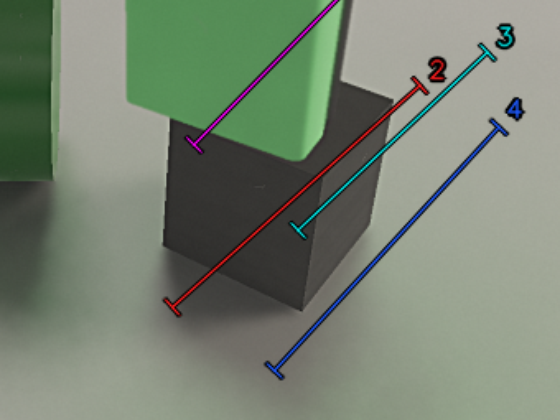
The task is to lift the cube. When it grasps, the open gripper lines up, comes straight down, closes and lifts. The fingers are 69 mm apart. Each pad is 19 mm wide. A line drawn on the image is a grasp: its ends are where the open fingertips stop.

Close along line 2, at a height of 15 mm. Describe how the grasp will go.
It's held firmly, and lifts cleanly.
